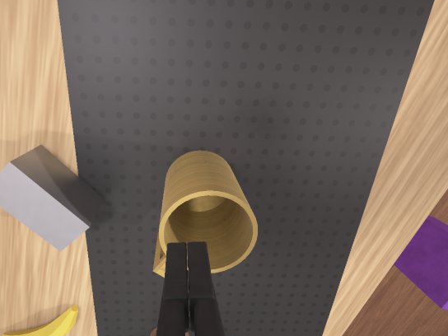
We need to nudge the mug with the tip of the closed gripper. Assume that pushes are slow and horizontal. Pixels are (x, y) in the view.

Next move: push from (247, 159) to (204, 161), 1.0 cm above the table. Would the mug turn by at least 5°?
Yes.
